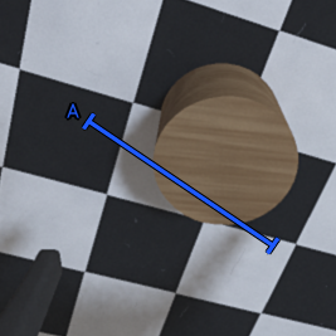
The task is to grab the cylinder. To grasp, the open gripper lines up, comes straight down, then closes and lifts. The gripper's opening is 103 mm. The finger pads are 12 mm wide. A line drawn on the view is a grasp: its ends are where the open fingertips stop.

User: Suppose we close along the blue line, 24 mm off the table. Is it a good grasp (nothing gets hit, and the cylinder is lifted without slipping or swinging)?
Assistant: No.
